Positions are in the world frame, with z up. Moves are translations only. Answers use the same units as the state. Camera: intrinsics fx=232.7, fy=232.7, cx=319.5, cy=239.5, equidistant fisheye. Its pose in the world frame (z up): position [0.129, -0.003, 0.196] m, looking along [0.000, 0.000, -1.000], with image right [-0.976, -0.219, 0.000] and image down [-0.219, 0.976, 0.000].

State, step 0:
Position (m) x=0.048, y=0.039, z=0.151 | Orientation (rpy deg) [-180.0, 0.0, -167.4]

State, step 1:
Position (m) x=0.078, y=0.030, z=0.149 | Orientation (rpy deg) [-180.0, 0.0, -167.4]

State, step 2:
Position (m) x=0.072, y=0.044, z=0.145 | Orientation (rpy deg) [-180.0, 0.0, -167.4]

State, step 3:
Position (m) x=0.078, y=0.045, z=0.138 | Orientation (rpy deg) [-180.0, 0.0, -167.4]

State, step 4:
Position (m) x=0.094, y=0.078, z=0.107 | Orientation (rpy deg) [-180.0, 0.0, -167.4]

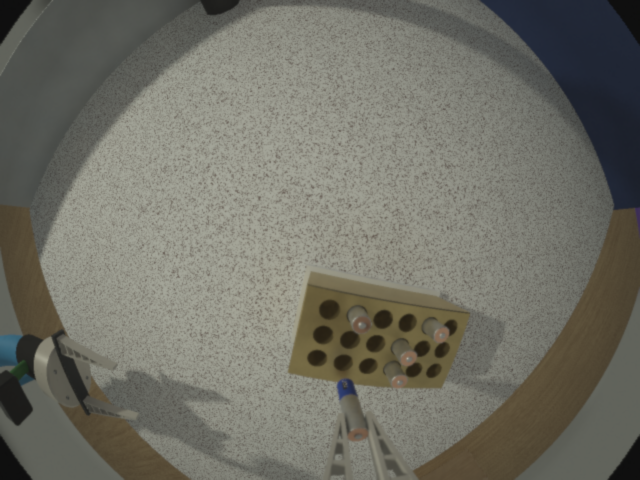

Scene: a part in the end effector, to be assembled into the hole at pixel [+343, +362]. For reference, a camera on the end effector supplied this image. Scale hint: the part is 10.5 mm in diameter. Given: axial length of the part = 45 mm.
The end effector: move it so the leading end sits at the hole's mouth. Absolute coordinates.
x=0.097, y=0.067, z=0.099
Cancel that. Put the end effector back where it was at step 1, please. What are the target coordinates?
x=0.078, y=0.030, z=0.149
